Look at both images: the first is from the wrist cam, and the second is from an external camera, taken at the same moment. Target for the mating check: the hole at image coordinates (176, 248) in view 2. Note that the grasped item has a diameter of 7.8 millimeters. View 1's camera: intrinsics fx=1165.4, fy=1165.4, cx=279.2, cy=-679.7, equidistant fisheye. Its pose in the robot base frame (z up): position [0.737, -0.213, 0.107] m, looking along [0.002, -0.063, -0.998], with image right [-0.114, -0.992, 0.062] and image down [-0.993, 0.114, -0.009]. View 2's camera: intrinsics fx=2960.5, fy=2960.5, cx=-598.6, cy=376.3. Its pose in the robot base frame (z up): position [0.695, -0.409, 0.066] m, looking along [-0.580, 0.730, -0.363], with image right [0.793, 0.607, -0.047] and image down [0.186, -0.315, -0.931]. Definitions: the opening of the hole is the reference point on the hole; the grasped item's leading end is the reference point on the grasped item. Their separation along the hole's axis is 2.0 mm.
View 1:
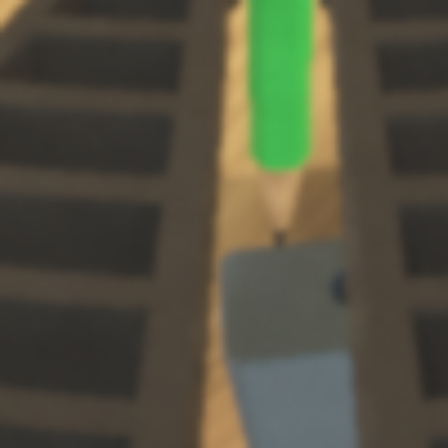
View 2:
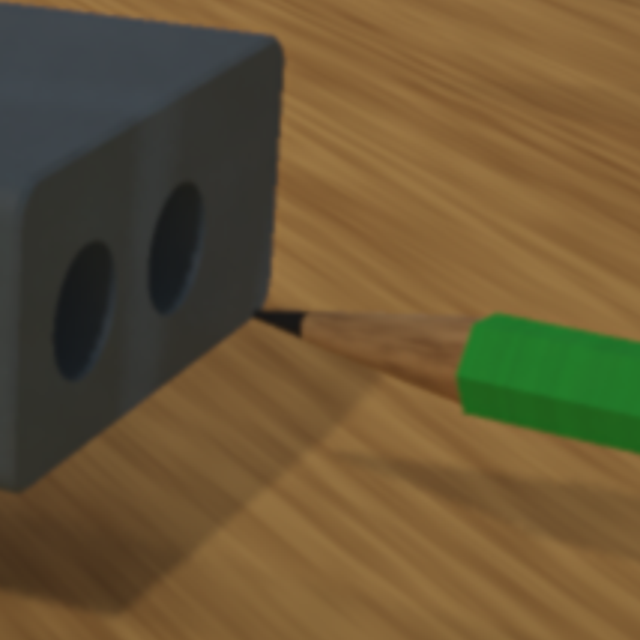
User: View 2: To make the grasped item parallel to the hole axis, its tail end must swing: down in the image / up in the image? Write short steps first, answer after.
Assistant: Leading end at [255, 314]
20 mm back along its center line: [513, 370]
If it were straight, that would be at [525, 362]
The difference has a component of 9.0 px down in the image
At about 14.15 px/mm, that's 9.0 / 14.15 = 0.6 mm
Its tail end leans asin(0.6 / 20) = 2° that way, so its leading end points up in the image
So: up
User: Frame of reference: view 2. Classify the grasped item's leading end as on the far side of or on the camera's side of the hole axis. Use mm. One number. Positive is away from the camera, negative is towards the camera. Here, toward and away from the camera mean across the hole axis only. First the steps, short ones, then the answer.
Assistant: View 2: leading end at [255, 314], hole at [176, 248]
View 1: leading end at [279, 245], hole at [368, 284]
Let g be the gap along the axis, d the offset away from view 2's camera, and s the offset downward in view 2
s ≈ 3.7 mm
In view 2 it looks 6.5 mm out along the axis: 0.93 g + 0.37 d = 6.5
In view 1 it looks -10.9 mm across the axis (right is positive): -0.95 d + 0.32 s = -10.9
Solving: g = 1.9 mm, d = 12.7 mm
So: 12.7
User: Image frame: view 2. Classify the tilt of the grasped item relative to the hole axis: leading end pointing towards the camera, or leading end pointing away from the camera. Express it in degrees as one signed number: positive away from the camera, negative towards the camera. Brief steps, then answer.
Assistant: Leading end at [255, 314]
20 mm back along its center line: [513, 370]
If it were straight, that would be at [525, 362]
The difference has a component of 8.7 px towards the camera
At about 3.96 px/mm, that's 8.7 / 3.96 = 2.2 mm
Its tail end leans asin(2.2 / 20) = 6° that way, so its leading end points away from the camera
So: 6
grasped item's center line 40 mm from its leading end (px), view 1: [279, 17]
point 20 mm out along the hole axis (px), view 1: [355, 181]
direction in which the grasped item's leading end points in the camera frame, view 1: [0.00, 1.00, 0.00]
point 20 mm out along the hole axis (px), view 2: [454, 296]
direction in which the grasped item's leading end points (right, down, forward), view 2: [-0.72, -0.21, 0.66]
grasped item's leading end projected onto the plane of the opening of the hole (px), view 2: [229, 309]
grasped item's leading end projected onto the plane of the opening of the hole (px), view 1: [281, 255]
